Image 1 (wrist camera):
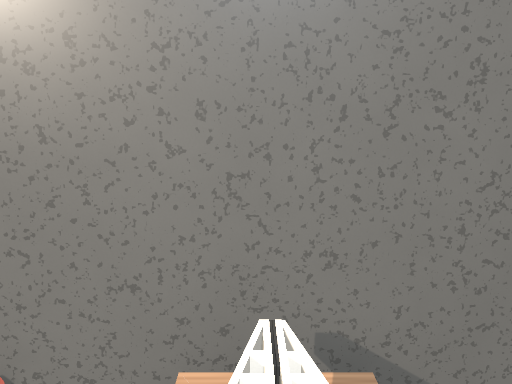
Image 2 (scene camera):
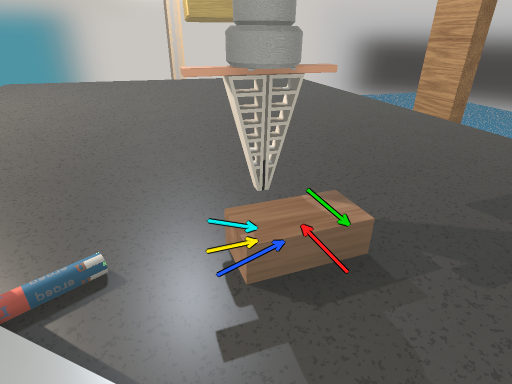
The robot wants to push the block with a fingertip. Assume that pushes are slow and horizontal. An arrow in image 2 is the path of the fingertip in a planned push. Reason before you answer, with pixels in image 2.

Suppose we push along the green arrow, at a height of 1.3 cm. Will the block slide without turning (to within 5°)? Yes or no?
Center of mass: (296, 231)
Path: (308, 190) to (348, 223)
Looking along the push, its line passes 5.0 cm left of the center of mass.
Pushing on the left turns it clockwise.
Answer: No
